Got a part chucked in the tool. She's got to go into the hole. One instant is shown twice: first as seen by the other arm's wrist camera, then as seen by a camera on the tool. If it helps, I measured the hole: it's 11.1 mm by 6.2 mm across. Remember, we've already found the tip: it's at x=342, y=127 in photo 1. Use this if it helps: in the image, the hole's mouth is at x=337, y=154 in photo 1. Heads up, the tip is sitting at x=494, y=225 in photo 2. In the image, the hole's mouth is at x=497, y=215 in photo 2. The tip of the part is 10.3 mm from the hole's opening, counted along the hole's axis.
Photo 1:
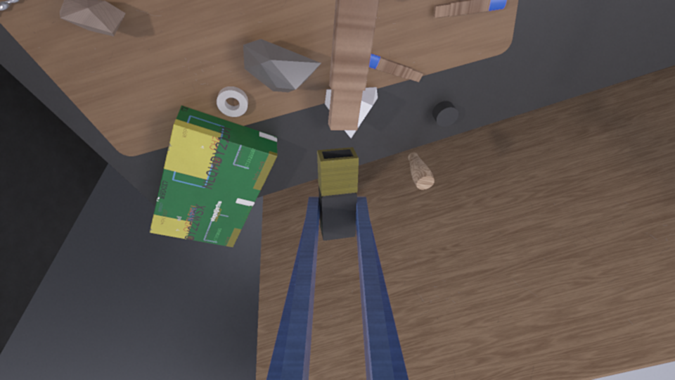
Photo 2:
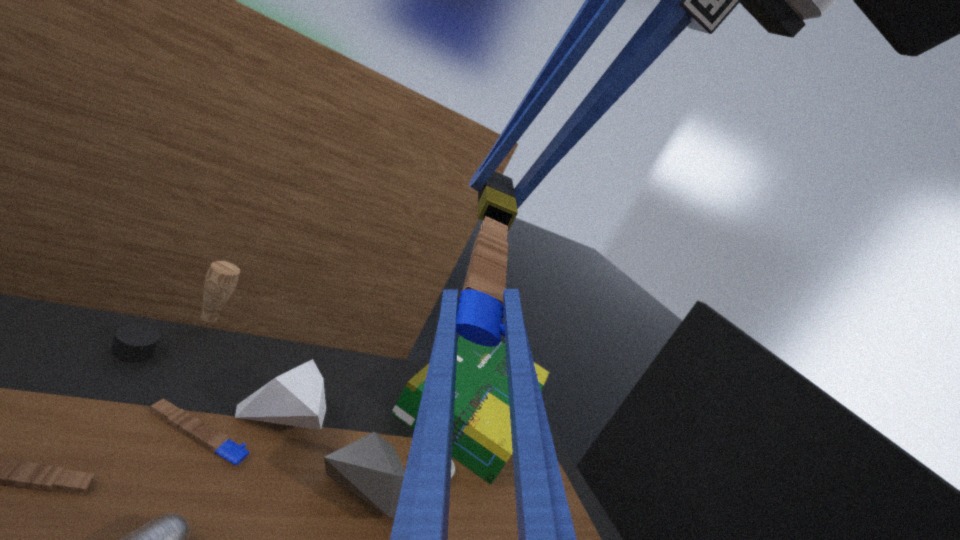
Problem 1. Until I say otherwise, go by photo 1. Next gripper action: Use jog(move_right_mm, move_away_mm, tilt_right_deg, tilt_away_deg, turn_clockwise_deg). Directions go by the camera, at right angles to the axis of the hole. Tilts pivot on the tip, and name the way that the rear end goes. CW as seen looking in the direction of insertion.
jog(-1.8, -0.5, -6, -2, 0)
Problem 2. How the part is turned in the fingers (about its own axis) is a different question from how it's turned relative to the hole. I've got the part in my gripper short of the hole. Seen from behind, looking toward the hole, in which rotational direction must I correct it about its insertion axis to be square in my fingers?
Counter-clockwise
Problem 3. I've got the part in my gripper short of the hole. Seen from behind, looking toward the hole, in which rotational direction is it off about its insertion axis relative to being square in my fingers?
Clockwise
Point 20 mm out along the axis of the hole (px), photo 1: x=337, y=101
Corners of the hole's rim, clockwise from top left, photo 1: x=321, y=151, x=350, y=149, x=353, y=156, x=324, y=159
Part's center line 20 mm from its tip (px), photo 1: x=349, y=70
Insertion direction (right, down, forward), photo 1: [0.00, 0.83, 0.56]
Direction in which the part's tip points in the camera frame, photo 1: [-0.10, 0.84, 0.53]
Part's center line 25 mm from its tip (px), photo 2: x=489, y=256
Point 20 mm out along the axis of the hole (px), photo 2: x=499, y=239
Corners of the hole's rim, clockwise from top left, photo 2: x=488, y=204, x=513, y=214, x=506, y=226, x=482, y=217
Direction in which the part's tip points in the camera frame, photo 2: [0.09, -0.50, 0.86]
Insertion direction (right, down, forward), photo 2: [0.00, -0.54, 0.84]
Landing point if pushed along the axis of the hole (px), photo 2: x=493, y=214
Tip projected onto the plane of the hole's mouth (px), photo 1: x=342, y=153
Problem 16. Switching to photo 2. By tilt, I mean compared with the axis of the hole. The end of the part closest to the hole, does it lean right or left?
It leans right.
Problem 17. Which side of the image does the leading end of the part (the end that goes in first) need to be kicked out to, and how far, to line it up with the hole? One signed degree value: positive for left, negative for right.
5°
